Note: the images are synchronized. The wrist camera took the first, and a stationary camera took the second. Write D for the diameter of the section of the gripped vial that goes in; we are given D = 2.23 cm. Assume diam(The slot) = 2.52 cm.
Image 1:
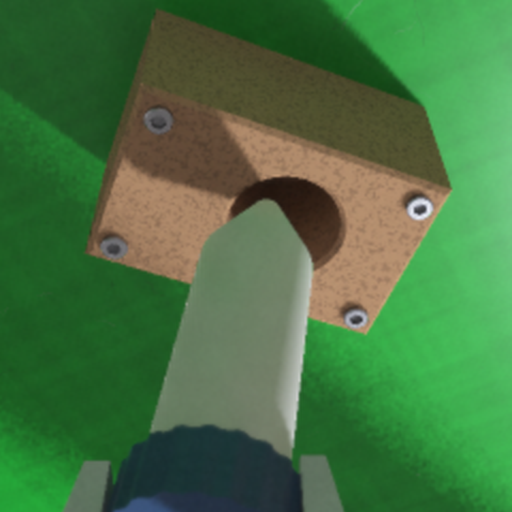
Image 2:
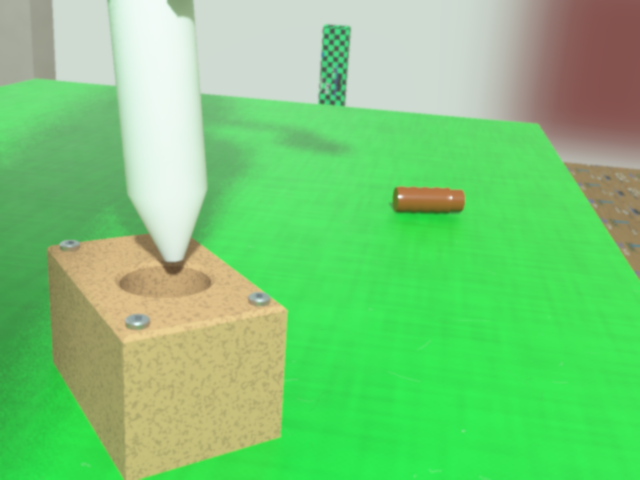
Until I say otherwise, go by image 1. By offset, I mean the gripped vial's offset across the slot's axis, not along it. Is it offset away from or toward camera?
Toward
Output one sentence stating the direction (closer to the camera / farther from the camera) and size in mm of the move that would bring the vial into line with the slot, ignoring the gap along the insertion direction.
Move it 6.8 mm farther from the camera.
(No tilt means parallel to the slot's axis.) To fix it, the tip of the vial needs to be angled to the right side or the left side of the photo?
It needs to be angled to the left side.
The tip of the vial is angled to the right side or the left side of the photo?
It is angled to the right side.
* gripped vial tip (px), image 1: (266, 210)
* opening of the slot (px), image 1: (284, 228)
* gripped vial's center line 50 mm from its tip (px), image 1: (235, 373)
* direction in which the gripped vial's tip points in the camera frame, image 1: [0.08, -0.61, 0.79]
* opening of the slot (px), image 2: (165, 278)
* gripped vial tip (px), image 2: (173, 258)
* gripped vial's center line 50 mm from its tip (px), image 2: (158, 81)
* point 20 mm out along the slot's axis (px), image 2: (165, 209)
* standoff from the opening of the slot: 2.9 mm
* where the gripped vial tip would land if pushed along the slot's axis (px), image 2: (173, 268)
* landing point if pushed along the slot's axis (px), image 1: (266, 202)
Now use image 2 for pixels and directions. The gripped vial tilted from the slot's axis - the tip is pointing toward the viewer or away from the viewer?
toward
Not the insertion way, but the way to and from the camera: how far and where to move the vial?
7.4 mm closer to the camera
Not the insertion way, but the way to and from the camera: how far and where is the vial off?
7.4 mm too far from the camera
